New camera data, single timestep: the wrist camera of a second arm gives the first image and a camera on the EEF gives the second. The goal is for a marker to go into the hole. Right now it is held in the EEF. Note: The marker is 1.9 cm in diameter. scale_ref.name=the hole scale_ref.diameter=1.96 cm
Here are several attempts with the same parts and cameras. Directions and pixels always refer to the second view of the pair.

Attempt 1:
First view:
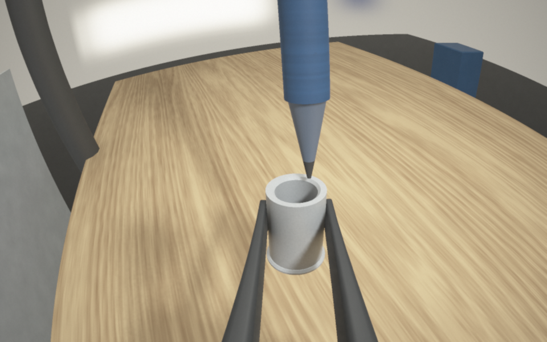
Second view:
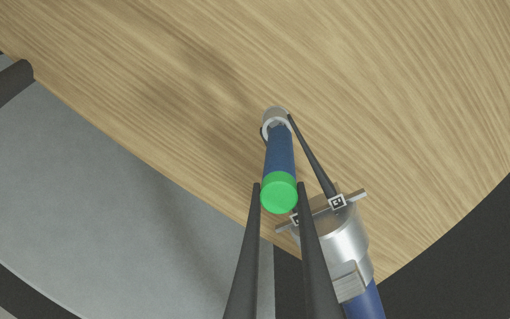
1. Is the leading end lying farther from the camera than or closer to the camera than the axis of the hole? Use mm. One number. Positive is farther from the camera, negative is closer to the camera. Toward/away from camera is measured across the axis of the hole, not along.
-7
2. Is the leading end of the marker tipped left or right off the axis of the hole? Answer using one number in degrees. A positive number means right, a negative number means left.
2
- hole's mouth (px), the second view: (276, 130)

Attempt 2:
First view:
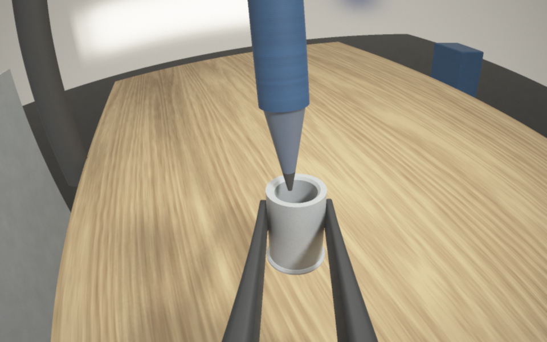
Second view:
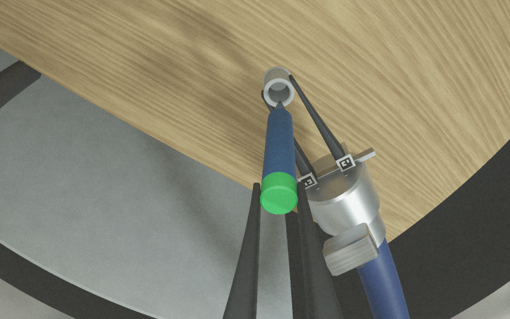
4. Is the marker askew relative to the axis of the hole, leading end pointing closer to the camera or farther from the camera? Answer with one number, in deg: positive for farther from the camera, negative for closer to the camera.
-1
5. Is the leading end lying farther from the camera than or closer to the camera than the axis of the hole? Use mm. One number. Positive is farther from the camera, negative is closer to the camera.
7
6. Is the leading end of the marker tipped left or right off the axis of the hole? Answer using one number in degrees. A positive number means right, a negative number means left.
2
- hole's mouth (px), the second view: (278, 93)

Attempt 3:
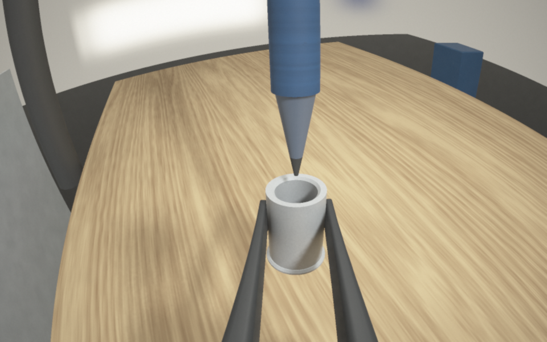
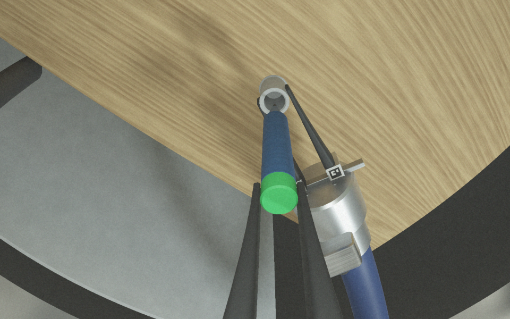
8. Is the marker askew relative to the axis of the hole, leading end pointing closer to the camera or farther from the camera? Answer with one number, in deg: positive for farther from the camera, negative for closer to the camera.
0
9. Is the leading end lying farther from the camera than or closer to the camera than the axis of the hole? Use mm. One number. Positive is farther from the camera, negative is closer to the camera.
0
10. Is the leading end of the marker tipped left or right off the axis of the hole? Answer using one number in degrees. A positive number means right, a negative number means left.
0
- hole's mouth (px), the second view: (274, 102)

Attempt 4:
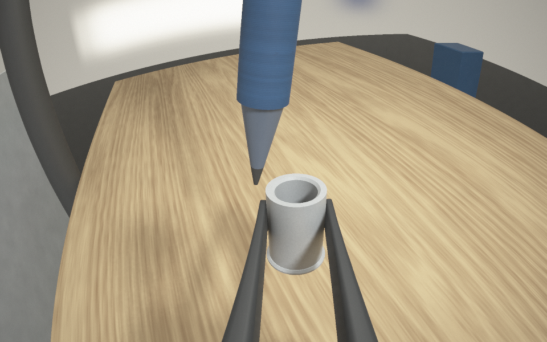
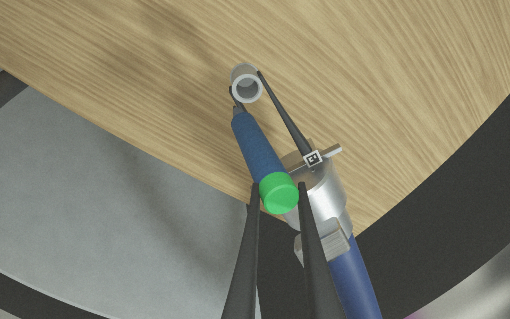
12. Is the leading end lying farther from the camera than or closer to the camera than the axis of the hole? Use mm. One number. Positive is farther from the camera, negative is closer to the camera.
12
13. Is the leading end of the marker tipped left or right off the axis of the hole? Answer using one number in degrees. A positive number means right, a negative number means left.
-9
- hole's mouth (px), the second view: (247, 88)

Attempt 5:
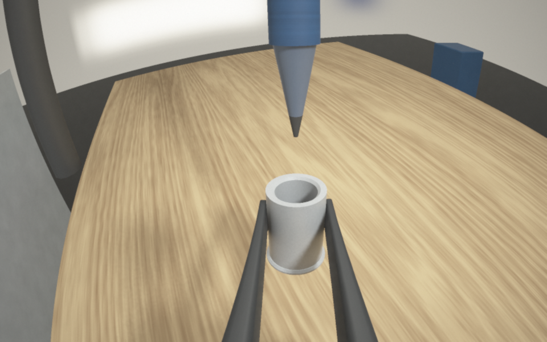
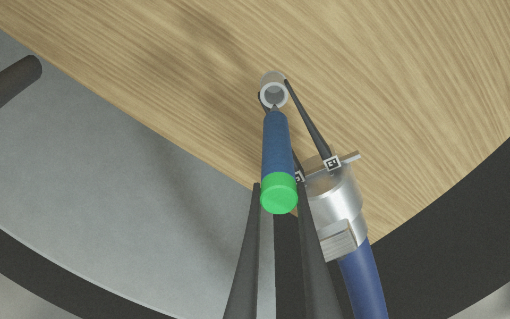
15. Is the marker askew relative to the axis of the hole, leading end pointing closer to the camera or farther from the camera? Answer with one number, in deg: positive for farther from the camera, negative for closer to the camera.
0
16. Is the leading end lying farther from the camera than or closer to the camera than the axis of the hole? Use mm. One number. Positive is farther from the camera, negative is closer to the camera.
0
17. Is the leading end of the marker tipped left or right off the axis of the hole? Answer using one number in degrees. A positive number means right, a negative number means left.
0
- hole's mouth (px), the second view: (274, 95)

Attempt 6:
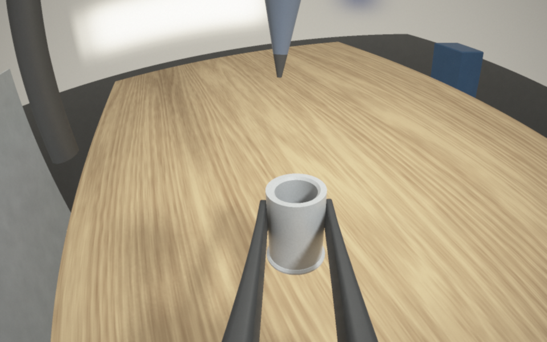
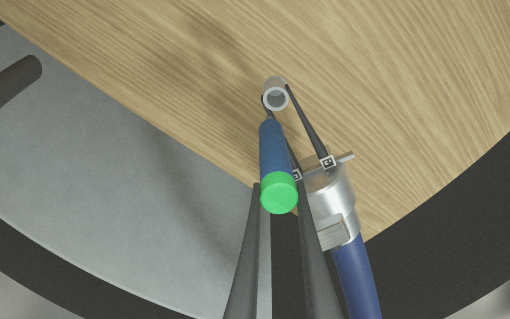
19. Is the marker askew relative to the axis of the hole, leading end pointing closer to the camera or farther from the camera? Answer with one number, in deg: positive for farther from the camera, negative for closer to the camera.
5
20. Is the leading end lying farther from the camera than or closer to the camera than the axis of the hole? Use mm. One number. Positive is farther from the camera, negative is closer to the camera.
-2
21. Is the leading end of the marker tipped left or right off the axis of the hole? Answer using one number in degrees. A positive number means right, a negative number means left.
-3
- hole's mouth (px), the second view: (275, 99)
